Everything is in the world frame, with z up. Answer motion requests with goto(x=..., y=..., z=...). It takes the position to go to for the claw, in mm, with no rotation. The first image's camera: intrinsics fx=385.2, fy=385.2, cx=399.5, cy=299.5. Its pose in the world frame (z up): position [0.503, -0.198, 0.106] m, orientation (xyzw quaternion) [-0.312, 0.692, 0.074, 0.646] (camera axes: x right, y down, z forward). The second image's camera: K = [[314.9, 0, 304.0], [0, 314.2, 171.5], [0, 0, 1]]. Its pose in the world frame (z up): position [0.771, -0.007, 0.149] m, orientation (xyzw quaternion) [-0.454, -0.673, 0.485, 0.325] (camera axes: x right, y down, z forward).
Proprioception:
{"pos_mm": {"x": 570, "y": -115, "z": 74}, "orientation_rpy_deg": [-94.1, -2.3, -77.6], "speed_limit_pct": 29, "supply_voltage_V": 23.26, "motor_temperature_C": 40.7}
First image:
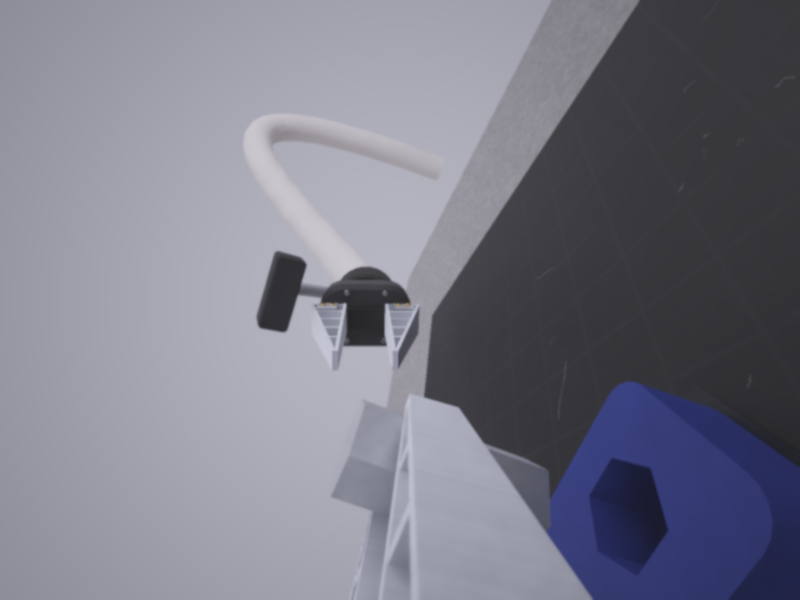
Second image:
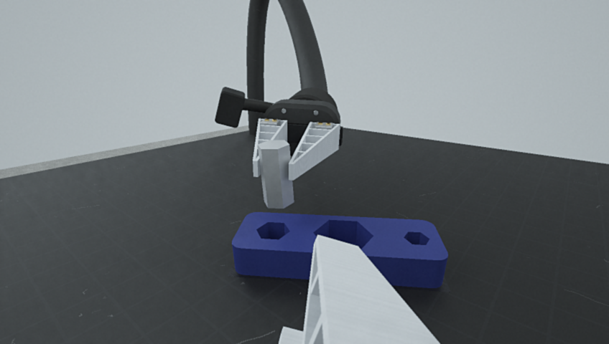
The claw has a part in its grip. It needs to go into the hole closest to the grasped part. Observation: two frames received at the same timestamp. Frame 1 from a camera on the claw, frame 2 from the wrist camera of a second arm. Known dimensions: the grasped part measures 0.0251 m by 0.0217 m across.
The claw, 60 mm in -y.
goto(x=570, y=-175, z=74)

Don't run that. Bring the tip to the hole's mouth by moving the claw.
goto(x=572, y=-121, z=47)
